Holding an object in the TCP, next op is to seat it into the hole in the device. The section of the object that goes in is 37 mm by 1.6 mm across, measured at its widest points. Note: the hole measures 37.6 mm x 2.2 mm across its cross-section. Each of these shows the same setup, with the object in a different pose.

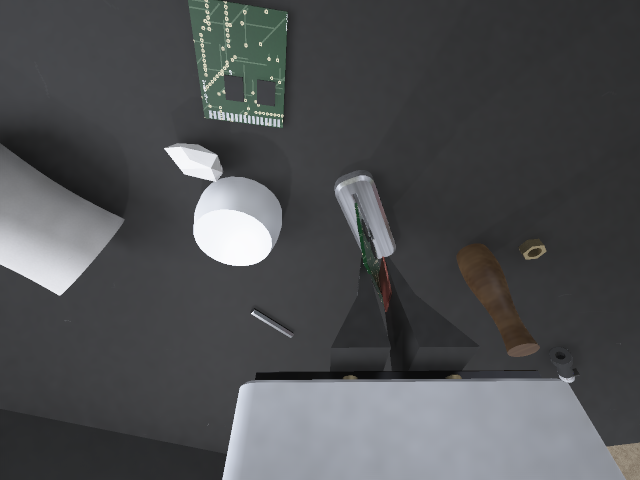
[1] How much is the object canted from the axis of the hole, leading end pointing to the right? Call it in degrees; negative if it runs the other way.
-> 0
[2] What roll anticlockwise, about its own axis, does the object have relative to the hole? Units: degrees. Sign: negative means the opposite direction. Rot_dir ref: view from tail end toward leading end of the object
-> 0
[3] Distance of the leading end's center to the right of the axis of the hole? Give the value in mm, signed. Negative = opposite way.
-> 0
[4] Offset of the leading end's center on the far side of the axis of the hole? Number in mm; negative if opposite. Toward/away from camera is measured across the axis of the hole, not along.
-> 0
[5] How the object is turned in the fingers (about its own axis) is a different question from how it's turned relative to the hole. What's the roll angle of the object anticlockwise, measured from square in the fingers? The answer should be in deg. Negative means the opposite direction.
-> +22
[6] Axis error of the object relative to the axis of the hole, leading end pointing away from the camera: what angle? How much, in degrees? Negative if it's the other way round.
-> 0
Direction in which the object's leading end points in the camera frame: [0.00, -0.70, 0.72]

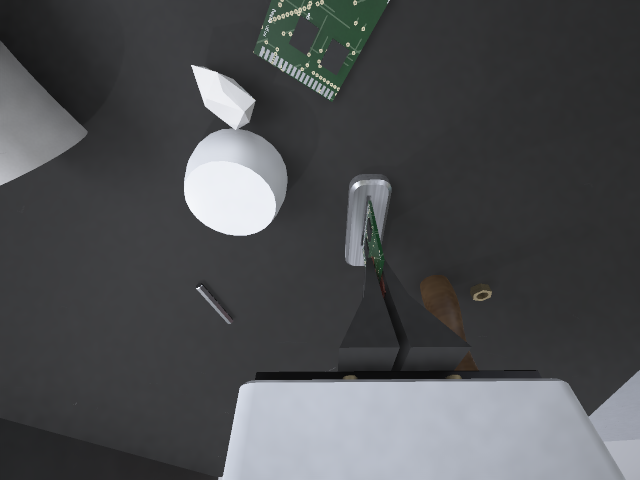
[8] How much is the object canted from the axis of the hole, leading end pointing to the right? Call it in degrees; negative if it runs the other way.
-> 0
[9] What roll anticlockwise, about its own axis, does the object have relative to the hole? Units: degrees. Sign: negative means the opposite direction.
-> 0
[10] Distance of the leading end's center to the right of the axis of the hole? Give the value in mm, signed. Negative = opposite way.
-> 0
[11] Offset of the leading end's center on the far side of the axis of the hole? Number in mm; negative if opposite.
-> 0
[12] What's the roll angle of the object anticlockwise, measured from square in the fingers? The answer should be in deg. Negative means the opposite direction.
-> 0
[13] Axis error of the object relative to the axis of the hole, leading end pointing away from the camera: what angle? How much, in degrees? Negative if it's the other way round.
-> 0
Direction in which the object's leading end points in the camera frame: [0.00, -0.70, 0.72]

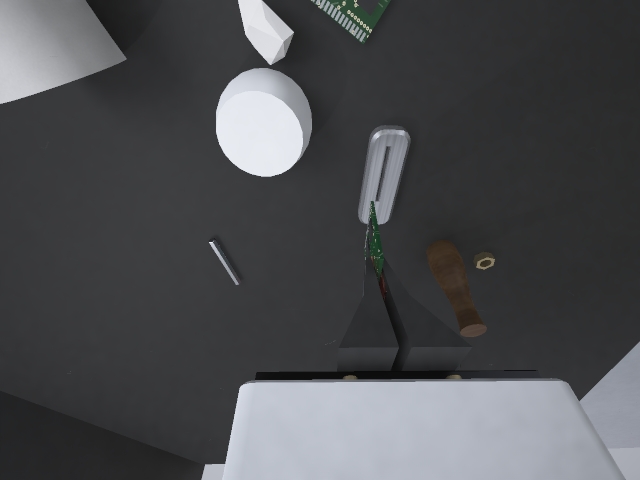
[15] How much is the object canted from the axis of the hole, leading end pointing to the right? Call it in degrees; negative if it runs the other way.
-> +1
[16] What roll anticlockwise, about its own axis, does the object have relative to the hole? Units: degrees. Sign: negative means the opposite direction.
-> +3
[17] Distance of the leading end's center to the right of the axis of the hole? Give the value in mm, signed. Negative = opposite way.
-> -14
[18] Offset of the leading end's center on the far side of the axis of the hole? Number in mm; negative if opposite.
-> +13
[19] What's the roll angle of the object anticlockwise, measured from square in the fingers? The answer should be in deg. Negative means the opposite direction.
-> 0
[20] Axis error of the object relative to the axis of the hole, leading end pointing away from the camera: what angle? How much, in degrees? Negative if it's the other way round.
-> +1
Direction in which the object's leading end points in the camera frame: [0.04, -0.69, 0.72]
